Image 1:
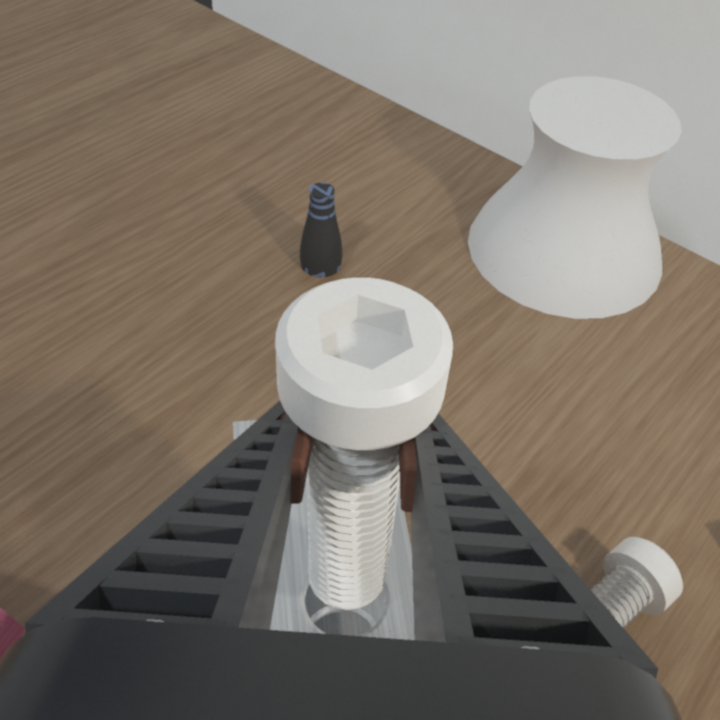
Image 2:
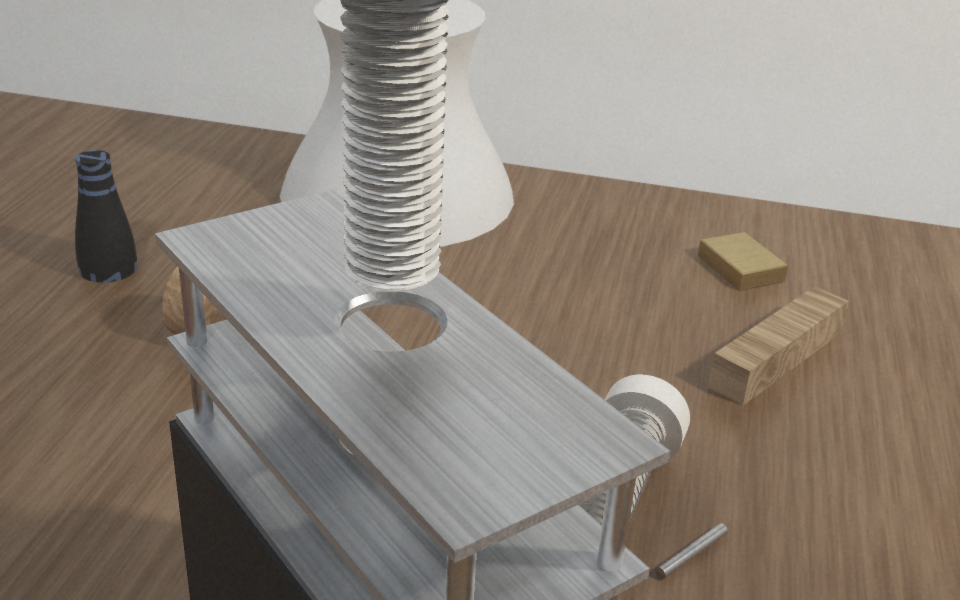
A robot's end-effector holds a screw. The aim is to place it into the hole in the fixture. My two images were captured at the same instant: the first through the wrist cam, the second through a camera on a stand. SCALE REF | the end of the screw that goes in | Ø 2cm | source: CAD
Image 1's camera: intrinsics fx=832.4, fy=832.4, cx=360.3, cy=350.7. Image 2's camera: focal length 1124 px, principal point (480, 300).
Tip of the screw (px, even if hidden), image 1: (347, 574)
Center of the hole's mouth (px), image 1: (344, 596)
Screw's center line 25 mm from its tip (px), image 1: (350, 522)
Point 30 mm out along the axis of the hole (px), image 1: (349, 539)
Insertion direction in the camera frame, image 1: [-0.05, 0.67, 0.74]
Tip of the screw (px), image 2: (392, 268)
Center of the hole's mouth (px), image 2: (391, 320)
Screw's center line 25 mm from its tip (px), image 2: (393, 156)
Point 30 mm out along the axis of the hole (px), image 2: (392, 190)
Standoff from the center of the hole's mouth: 12 mm
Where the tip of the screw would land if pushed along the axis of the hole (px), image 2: (391, 319)
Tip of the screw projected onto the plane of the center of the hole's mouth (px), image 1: (345, 596)

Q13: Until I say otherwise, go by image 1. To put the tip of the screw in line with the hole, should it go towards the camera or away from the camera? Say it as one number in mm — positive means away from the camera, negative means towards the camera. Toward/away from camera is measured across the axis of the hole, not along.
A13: 0
